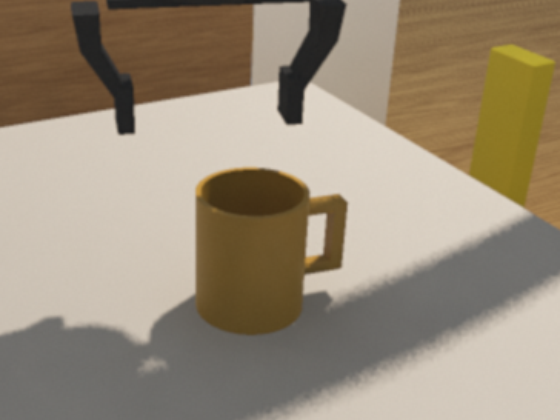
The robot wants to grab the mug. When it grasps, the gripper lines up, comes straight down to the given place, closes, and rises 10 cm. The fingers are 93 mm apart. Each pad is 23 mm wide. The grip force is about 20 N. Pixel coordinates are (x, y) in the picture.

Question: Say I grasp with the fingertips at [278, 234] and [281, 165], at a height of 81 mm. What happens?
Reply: It's held firmly, and lifts cleanly.
